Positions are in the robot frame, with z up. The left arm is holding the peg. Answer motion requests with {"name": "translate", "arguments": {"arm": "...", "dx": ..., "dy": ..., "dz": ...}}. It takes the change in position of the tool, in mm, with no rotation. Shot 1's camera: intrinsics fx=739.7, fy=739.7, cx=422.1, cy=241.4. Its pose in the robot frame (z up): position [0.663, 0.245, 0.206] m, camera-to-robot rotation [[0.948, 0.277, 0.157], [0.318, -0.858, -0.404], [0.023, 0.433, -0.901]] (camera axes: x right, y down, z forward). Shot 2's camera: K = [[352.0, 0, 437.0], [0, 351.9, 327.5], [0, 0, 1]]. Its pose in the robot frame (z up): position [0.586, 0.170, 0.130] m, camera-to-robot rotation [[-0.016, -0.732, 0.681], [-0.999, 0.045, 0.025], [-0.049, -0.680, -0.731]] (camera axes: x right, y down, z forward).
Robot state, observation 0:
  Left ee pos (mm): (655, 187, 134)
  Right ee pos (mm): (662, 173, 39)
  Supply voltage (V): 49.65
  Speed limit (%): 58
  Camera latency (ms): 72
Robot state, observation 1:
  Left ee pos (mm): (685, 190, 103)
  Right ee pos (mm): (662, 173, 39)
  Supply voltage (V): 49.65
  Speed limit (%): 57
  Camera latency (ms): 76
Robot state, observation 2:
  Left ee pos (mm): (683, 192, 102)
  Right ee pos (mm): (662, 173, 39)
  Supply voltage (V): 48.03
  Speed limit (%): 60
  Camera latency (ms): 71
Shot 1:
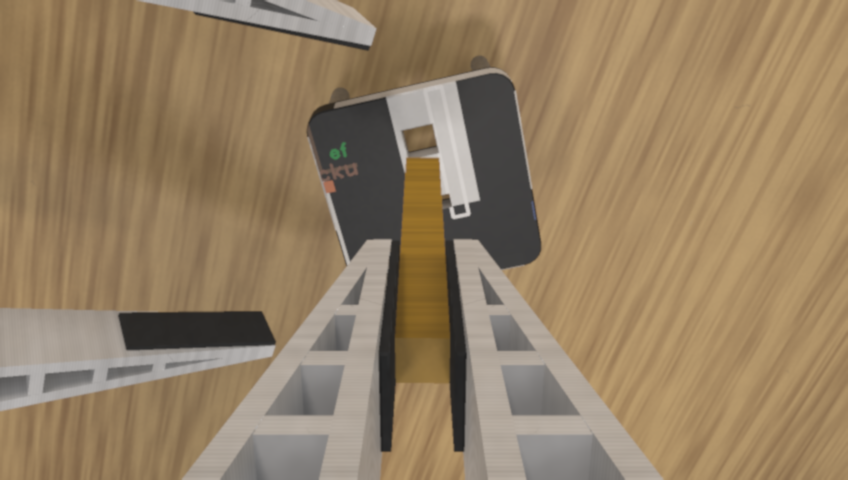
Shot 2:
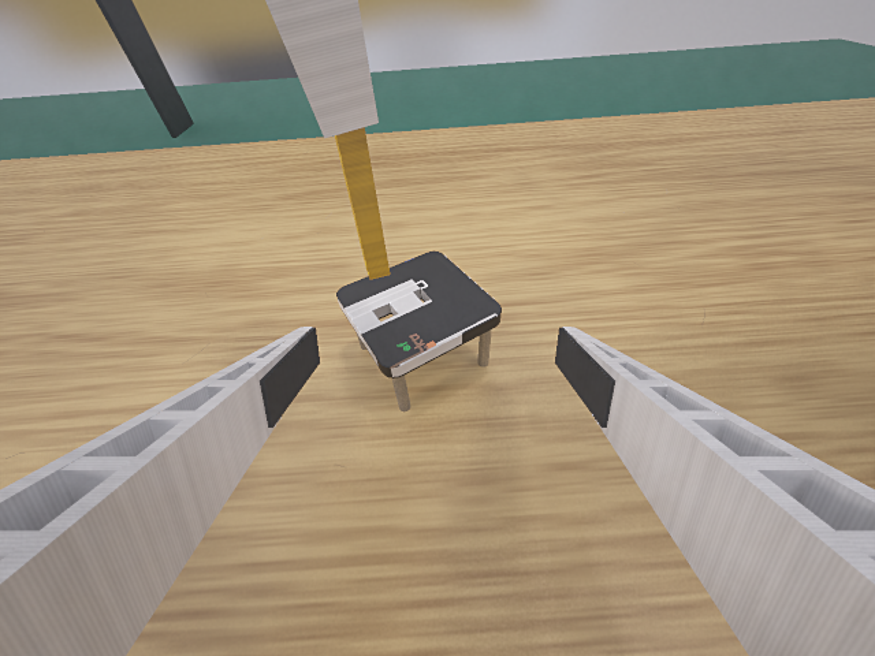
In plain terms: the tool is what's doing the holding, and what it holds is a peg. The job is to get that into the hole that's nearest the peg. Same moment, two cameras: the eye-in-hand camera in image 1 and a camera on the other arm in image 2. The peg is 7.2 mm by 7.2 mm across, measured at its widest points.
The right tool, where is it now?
(662, 173, 39)
